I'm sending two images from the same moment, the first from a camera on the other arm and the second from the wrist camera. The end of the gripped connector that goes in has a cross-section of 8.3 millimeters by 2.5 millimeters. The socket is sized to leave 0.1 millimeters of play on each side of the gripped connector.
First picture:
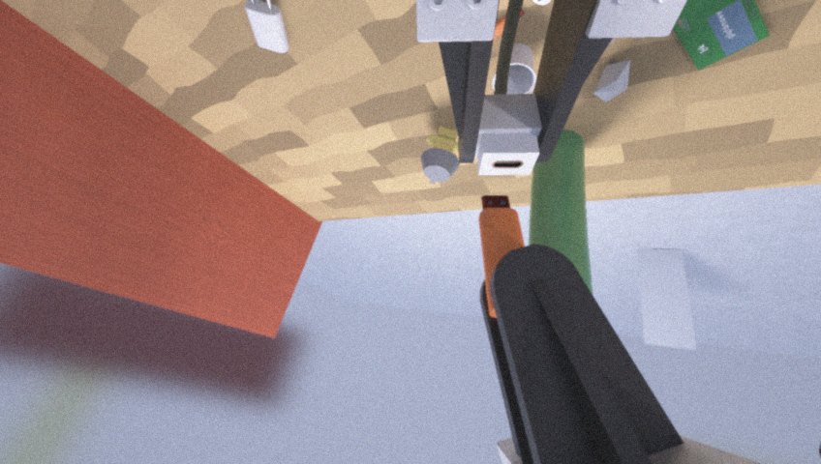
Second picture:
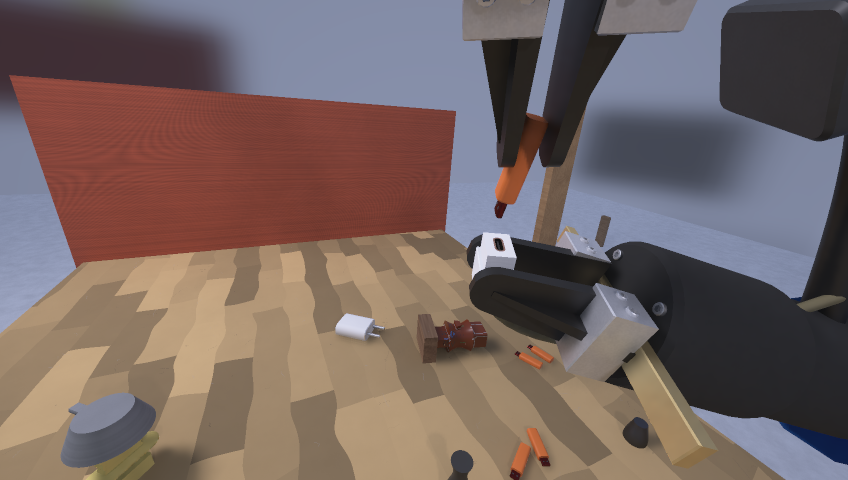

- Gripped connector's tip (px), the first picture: [494, 197]
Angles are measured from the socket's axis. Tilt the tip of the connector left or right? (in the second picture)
Right
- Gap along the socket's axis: 11.1 mm
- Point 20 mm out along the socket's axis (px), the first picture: [514, 220]
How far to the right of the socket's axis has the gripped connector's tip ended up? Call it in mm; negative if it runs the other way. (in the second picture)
-2.8
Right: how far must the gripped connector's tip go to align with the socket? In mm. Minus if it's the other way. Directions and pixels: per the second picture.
2.8
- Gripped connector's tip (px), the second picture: [497, 213]
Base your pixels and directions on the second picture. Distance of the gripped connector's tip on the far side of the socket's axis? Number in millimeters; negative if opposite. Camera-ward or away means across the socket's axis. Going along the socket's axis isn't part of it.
4.0
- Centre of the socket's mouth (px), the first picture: [507, 164]
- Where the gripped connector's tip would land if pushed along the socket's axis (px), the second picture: [492, 237]
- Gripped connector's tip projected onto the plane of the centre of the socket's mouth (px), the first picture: [491, 168]
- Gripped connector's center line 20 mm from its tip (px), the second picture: [517, 165]
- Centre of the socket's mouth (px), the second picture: [498, 244]
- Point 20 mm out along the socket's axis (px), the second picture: [508, 198]
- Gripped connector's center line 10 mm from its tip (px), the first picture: [498, 223]
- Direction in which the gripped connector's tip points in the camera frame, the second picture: [-0.23, 0.82, 0.53]
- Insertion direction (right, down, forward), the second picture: [-0.06, 0.85, 0.53]
